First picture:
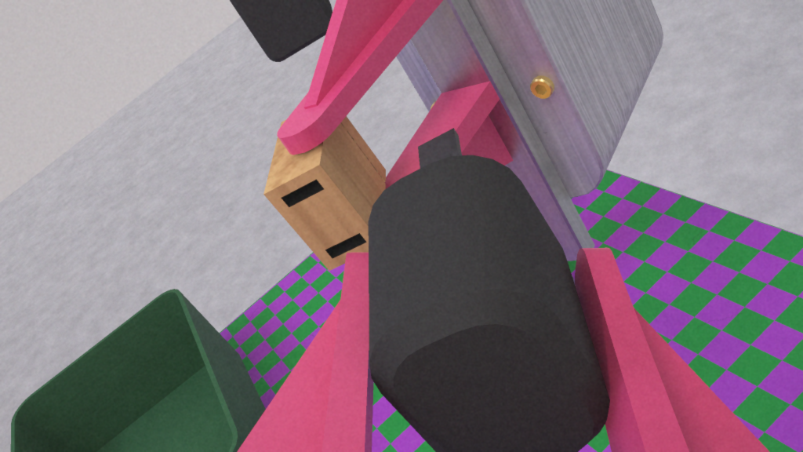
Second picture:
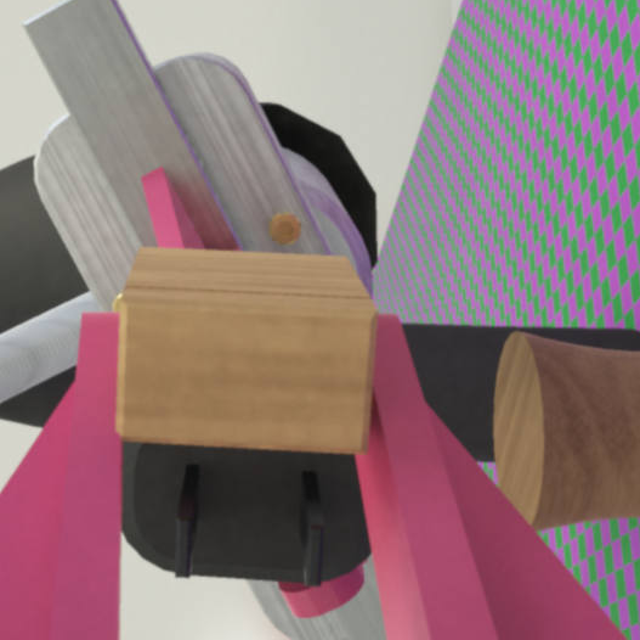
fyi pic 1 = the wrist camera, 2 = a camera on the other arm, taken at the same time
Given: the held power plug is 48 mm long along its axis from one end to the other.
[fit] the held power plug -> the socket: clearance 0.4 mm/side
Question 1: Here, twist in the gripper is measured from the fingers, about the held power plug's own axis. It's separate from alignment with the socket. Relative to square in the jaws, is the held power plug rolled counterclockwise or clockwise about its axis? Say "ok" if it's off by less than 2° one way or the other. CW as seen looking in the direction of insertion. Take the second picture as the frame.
counterclockwise

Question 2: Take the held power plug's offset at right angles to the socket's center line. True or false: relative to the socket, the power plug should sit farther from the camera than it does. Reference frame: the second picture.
False

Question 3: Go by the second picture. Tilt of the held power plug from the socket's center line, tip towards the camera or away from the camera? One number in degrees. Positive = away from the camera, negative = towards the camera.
-2

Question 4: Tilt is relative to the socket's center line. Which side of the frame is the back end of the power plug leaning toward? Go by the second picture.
Right

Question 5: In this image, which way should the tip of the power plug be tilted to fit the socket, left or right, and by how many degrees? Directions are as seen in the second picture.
Right, 2 degrees

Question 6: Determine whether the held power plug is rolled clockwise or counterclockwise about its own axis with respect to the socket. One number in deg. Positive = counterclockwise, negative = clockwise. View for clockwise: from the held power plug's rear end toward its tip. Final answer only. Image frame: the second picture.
-1

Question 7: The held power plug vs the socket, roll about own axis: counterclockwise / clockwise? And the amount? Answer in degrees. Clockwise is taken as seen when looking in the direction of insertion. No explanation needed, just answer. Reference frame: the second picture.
clockwise, 1°
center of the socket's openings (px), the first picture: (324, 220)
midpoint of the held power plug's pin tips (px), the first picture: (457, 168)
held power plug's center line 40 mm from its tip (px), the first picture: (487, 354)
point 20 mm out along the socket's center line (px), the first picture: (313, 301)
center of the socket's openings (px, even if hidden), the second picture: (239, 310)
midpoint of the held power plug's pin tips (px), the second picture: (248, 553)
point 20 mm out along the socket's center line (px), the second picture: (236, 271)
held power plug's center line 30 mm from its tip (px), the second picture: (250, 461)
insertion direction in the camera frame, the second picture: [-0.06, 0.19, -0.98]
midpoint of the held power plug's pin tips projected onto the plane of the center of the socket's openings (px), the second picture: (248, 554)
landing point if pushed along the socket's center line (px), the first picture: (457, 167)
